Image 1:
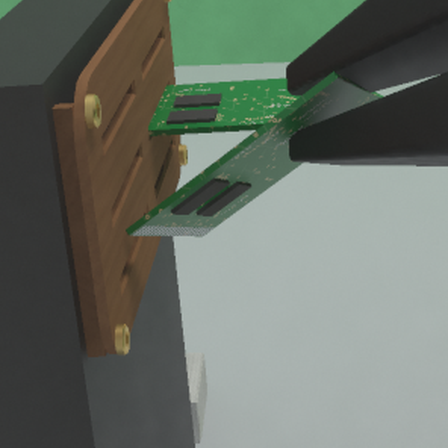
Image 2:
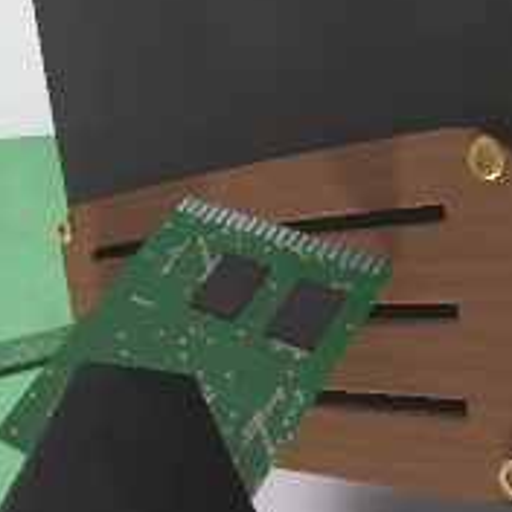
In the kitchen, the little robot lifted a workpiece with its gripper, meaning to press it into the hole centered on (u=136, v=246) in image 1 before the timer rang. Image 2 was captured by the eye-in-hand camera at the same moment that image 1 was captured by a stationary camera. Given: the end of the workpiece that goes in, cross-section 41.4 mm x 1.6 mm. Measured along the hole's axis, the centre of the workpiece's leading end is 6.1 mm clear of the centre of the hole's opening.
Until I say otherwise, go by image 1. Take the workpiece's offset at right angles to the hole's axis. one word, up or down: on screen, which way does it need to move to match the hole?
down
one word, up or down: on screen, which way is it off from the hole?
up
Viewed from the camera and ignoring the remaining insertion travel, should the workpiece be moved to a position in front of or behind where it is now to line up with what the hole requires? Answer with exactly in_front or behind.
in_front
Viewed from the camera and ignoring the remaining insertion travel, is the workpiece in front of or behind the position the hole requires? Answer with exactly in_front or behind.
behind
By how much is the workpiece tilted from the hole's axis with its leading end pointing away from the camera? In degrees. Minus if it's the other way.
15
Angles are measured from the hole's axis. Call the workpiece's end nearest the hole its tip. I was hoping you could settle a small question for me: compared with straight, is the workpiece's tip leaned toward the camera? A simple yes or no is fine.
No
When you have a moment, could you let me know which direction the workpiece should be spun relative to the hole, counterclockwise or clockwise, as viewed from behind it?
Counterclockwise
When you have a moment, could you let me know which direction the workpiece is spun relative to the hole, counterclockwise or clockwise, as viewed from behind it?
Clockwise
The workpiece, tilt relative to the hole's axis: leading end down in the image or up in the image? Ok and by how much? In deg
Down, 32°
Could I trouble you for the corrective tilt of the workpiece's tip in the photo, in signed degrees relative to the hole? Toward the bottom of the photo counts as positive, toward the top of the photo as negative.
-32°
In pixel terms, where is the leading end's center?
(166,233)
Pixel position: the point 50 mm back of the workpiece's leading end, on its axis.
(337,106)
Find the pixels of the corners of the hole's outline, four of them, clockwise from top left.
(148,206), (149,216), (122,292), (120,280)
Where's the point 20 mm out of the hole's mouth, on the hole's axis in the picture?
(222,242)
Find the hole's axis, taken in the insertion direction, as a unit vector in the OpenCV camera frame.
[-0.99, 0.04, 0.14]
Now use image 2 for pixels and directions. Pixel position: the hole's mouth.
(340,223)
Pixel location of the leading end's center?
(284,228)
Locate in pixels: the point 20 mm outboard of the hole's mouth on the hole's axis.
(258,236)
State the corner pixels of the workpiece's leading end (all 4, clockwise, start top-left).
(184,195), (393,261), (393,268), (186,201)
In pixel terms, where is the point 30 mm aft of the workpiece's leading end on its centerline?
(193,355)
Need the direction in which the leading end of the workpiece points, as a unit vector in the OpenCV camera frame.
[0.54, -0.77, 0.33]
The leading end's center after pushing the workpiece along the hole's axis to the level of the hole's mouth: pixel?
(307,224)
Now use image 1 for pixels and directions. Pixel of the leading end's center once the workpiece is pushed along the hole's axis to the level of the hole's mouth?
(140,234)
